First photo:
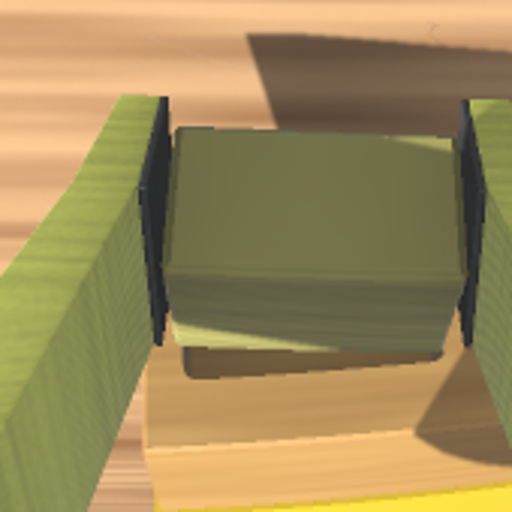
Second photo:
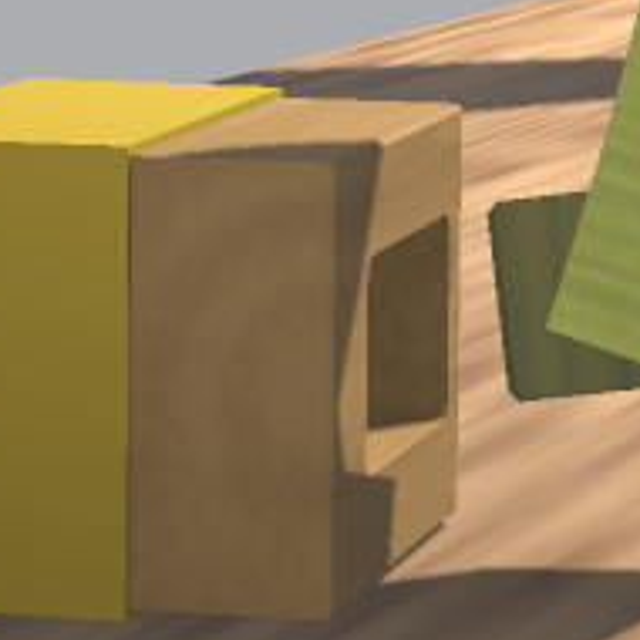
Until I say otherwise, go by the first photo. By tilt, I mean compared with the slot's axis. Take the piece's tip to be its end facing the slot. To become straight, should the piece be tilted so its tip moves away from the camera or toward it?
It should be tilted so its tip moves toward the camera.
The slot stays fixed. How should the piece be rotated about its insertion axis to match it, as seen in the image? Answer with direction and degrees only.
counterclockwise 5 degrees
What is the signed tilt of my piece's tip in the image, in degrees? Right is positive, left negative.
-3°
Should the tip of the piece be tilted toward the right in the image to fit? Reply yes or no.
yes
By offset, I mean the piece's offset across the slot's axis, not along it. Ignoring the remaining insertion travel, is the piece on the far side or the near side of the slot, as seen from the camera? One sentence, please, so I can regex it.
It is on the near side.
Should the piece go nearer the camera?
No
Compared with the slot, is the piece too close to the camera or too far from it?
Too close
